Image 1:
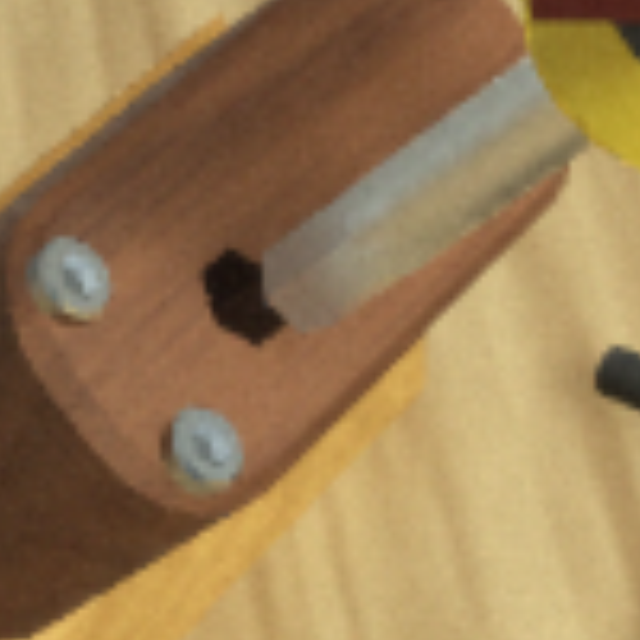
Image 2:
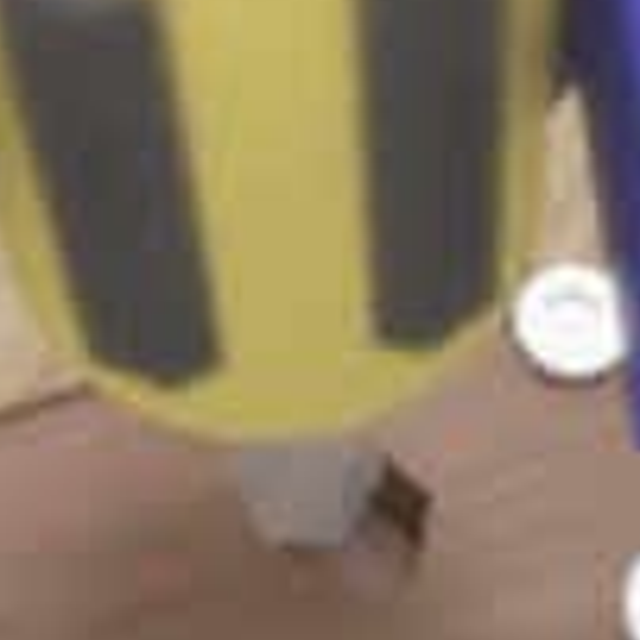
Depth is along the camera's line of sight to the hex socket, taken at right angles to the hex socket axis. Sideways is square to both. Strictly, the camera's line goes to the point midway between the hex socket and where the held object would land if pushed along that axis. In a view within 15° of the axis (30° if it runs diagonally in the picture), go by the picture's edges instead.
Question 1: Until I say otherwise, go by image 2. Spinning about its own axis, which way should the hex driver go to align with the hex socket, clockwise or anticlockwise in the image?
It should go anticlockwise.
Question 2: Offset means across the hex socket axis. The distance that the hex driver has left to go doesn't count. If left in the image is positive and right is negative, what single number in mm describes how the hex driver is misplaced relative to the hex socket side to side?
+2.4 mm
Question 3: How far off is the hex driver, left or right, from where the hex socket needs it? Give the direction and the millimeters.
2.4 mm left
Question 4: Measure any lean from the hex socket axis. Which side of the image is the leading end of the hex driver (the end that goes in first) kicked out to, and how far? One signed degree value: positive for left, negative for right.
-1.8°
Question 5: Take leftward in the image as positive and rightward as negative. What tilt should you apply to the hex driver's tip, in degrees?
1.8°
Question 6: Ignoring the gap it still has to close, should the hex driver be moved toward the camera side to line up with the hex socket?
Yes
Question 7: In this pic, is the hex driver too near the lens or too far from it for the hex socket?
Too far
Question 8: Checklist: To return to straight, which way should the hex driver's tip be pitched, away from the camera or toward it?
The tip should be pitched 2.2° toward the camera.
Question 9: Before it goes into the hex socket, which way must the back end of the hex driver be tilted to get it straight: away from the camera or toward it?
The back end must be tilted 2.2° away from the camera.
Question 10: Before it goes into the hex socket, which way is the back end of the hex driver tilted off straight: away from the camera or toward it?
The back end is tilted 2.2° toward the camera.
